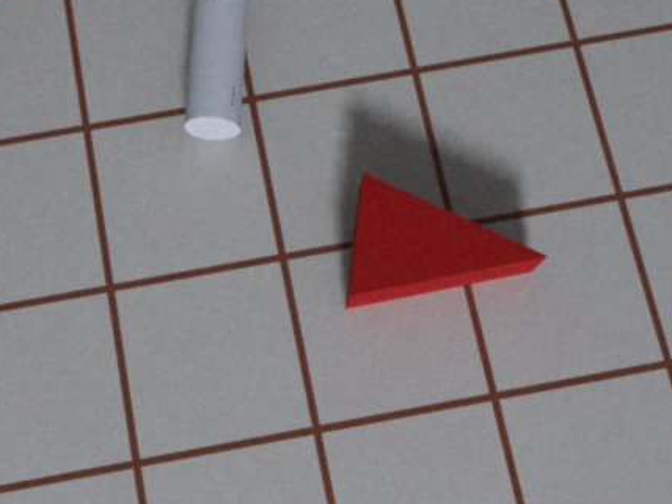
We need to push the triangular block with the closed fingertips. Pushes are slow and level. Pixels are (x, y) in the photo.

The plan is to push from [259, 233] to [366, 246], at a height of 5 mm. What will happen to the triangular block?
It slides along with almost no turn.
